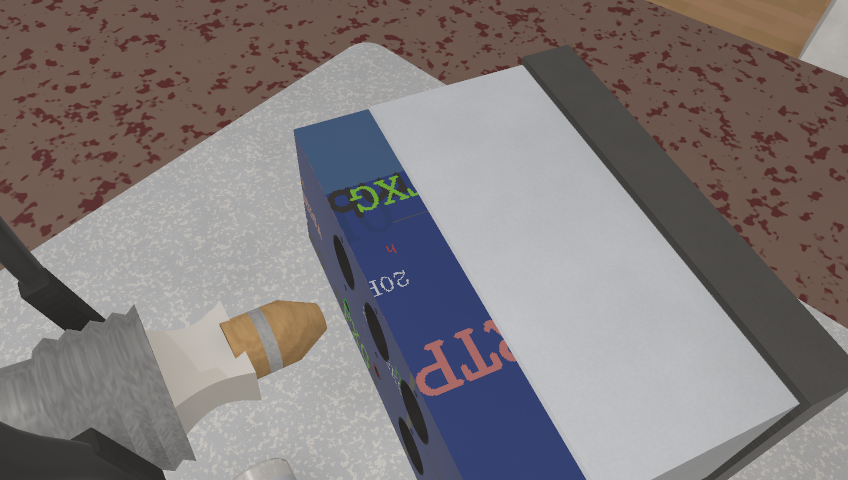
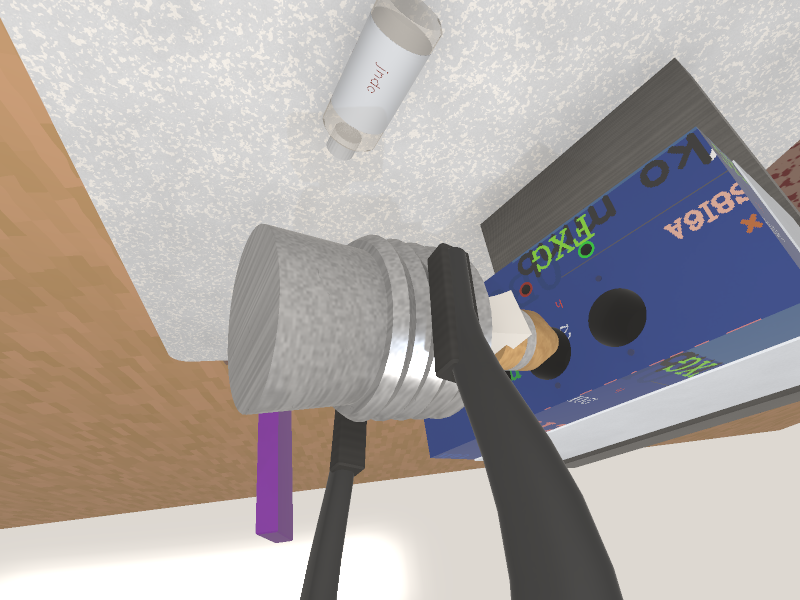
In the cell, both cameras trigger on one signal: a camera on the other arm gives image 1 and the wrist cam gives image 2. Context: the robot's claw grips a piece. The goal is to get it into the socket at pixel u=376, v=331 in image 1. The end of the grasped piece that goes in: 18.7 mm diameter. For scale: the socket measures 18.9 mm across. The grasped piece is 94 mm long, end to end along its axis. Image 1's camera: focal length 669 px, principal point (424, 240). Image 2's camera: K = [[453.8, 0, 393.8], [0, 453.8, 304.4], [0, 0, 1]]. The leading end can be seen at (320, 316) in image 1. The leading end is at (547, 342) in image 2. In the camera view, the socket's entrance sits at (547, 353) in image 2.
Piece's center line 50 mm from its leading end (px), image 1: (148, 389)
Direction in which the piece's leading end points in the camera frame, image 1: [0.85, -0.34, 0.40]
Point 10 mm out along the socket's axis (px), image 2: (529, 348)
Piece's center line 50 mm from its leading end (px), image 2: (419, 331)
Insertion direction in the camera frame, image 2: [0.81, 0.21, 0.55]
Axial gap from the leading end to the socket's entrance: 13.8 mm
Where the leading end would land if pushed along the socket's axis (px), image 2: (572, 348)
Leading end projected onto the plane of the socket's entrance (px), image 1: (363, 300)
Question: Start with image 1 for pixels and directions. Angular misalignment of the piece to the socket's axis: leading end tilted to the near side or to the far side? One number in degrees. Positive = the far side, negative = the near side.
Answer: 6
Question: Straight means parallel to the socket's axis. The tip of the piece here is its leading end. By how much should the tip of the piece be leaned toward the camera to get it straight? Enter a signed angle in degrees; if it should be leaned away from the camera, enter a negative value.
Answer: 6°
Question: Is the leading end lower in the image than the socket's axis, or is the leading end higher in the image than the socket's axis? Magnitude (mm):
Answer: Higher, 10.0 mm
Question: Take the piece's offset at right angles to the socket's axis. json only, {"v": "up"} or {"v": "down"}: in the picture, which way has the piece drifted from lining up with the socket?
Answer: {"v": "up"}
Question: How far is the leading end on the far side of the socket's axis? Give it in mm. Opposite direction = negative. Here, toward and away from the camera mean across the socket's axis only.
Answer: 2.0
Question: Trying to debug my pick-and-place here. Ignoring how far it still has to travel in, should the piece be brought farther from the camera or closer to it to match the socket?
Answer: Closer
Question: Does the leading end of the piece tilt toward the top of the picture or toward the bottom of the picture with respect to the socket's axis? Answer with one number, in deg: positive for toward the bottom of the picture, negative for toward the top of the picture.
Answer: -3
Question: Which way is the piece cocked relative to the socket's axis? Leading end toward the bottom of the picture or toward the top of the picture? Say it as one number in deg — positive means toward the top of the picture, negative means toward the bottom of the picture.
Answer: 3
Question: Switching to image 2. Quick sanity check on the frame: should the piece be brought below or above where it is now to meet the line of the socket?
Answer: Below
